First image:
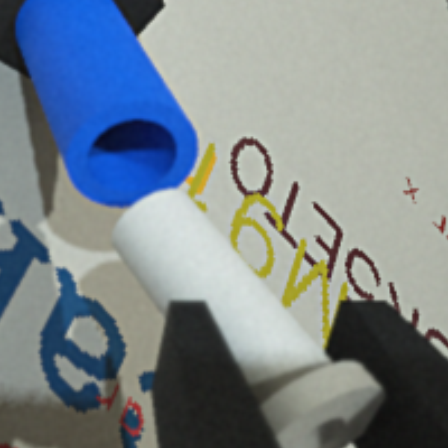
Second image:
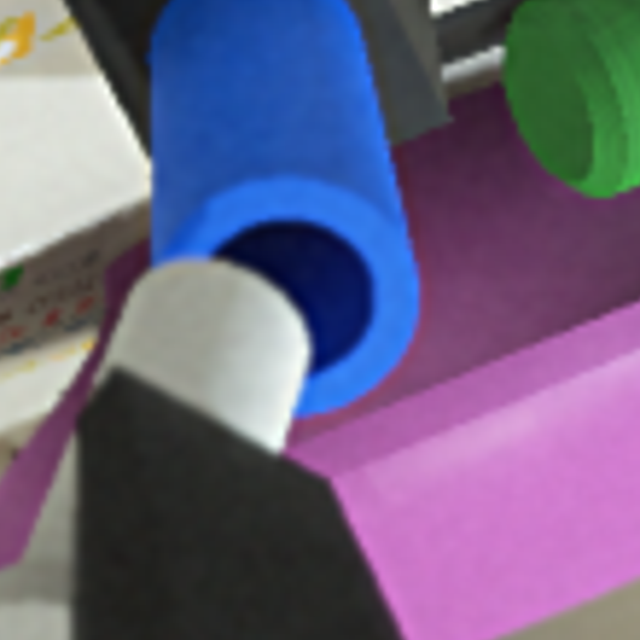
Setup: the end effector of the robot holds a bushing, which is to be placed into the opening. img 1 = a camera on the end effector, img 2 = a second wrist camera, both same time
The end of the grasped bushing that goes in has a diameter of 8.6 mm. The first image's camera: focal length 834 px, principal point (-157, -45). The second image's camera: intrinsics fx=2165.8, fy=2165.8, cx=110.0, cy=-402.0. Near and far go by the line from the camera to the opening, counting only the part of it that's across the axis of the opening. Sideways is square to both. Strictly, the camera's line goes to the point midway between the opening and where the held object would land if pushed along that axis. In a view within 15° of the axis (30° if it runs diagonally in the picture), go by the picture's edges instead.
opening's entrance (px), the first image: (132, 156)
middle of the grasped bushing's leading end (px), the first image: (151, 222)
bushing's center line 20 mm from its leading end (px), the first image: (311, 425)
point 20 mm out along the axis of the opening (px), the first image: (214, 320)
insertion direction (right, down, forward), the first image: [0.00, -0.41, 0.91]
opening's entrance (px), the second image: (286, 299)
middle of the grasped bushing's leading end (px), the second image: (216, 333)
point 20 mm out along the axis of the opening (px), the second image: (320, 576)
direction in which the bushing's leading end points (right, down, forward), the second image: [0.29, -0.41, 0.87]
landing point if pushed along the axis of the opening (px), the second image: (212, 273)
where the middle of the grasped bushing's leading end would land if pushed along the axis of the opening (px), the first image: (133, 186)
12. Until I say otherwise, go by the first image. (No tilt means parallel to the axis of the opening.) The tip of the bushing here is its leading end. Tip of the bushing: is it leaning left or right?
Left.
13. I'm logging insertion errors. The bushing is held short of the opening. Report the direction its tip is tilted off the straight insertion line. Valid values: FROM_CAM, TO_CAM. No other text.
TO_CAM
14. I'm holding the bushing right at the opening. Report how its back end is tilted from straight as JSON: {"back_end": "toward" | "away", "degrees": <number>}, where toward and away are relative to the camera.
{"back_end": "away", "degrees": 16}
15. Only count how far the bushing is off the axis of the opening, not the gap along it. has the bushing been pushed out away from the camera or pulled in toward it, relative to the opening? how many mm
pushed out away from the camera, 3.7 mm
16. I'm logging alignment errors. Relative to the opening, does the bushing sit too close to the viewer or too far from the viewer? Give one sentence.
It sits too far from the viewer.
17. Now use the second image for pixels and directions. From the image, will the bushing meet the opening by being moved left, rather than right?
No
